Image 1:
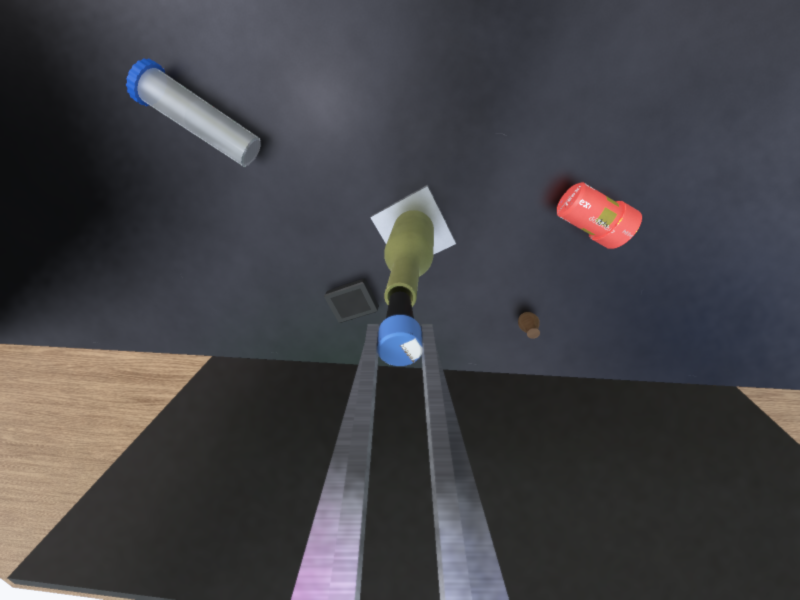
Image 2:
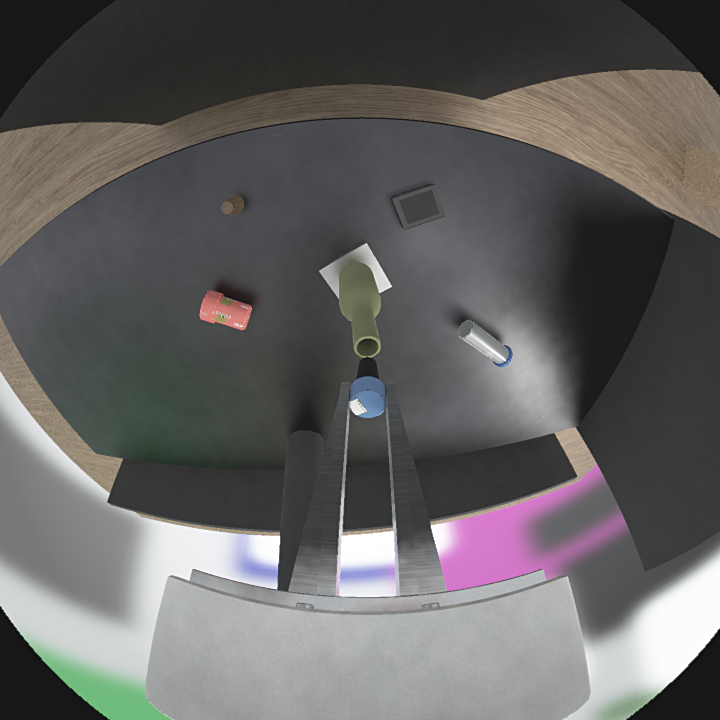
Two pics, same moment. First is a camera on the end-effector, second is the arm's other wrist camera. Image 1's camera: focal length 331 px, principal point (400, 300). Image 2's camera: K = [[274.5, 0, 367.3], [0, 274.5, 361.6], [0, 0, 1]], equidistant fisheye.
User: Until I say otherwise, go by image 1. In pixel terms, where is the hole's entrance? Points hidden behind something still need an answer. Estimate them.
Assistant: (400, 297)

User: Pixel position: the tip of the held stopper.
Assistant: (399, 300)

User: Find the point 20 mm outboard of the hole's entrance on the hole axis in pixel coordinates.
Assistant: (396, 316)

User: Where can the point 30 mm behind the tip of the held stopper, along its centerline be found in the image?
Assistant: (399, 338)

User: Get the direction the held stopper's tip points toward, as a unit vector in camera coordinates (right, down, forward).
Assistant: [0.00, -0.57, 0.82]

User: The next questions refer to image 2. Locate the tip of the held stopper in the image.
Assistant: (367, 364)

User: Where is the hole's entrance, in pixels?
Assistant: (367, 347)

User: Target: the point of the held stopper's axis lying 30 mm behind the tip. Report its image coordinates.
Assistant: (367, 395)

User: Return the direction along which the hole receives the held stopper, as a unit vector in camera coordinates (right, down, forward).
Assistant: [-0.10, -0.63, 0.77]

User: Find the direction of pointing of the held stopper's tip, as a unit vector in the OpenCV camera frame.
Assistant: [0.00, -0.57, 0.82]

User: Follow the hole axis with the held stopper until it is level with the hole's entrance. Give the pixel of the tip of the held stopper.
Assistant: (366, 353)

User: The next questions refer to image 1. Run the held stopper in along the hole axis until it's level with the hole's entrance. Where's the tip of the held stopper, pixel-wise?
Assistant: (402, 290)

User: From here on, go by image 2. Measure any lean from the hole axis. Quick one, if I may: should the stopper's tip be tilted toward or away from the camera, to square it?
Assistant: Toward

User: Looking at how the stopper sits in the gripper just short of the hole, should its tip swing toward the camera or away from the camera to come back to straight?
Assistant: Its tip should swing 6° toward the camera.

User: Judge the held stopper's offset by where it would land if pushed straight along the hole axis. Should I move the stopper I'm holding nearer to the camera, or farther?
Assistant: I should move it nearer.

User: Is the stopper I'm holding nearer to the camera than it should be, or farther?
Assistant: It's farther than it should be.

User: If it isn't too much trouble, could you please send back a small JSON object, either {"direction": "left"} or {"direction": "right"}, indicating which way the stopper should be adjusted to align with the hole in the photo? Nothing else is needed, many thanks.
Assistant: {"direction": "right"}

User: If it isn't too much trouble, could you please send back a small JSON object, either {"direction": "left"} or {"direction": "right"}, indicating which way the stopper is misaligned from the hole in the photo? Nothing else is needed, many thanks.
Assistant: {"direction": "left"}
